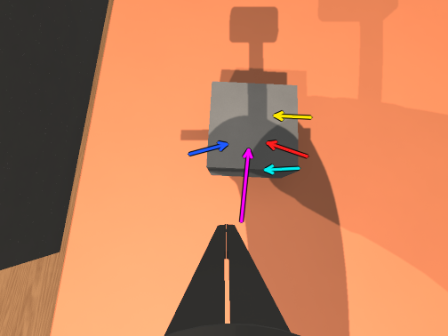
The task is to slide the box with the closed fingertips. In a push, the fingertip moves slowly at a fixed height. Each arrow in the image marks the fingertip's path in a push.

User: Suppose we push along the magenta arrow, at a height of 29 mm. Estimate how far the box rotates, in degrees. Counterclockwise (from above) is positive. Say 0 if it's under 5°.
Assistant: 0
